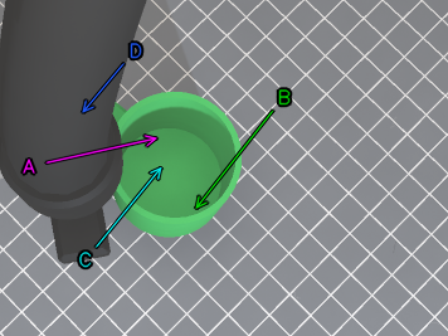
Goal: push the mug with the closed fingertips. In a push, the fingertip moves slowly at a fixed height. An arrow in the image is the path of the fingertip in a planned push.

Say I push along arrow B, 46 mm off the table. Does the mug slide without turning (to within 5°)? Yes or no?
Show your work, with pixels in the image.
The push goes from (272, 110) to (196, 207).
In the image, it goes mostly down.
The center of mass is at (163, 164).
The push's line passes right of the center of mass.
Pushing down, right of the center of mass, turns it clockwise.
Answer: No
